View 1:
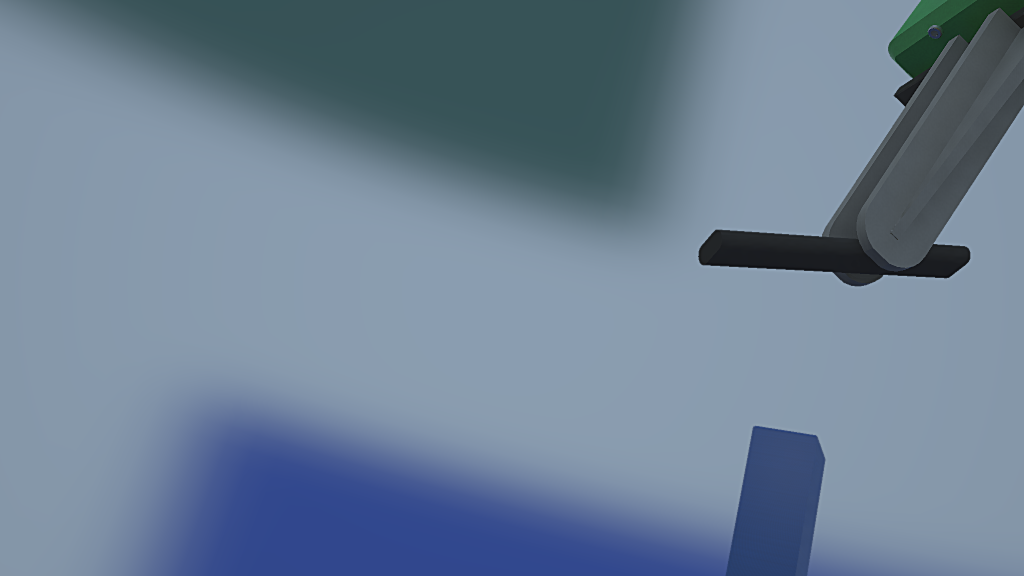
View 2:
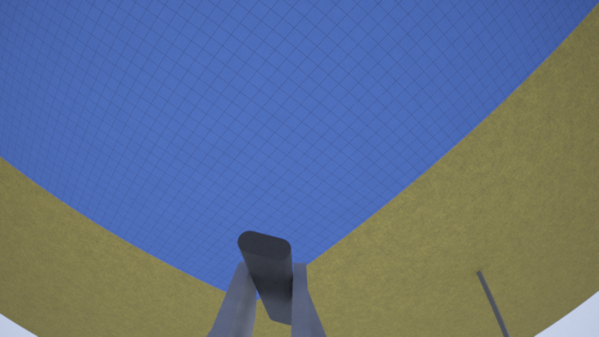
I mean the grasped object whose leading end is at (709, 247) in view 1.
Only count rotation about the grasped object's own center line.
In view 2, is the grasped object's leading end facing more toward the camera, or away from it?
away

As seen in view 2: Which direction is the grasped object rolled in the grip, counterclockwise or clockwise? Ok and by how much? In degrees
15° clockwise

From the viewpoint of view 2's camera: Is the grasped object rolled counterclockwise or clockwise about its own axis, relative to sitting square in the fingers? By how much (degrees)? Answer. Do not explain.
15° clockwise
